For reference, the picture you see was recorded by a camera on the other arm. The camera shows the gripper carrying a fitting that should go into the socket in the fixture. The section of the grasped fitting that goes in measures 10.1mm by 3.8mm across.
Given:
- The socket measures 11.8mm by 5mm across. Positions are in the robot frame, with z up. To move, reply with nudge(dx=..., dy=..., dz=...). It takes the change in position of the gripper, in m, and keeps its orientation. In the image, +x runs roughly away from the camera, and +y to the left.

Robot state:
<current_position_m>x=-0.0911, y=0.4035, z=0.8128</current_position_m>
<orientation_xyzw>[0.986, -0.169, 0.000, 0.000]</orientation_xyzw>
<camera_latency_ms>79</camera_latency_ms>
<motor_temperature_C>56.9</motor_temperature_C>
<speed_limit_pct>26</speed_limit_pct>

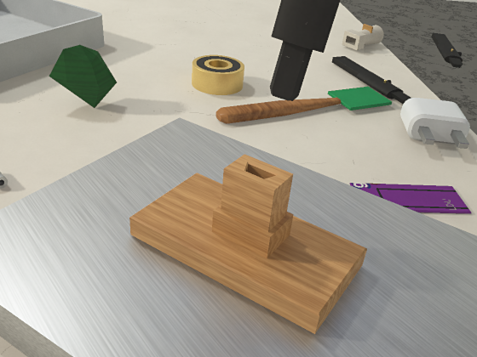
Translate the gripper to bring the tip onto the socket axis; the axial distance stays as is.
nudge(dx=-0.0027, dy=0.0047, dz=0.0000)
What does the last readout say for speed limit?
26%
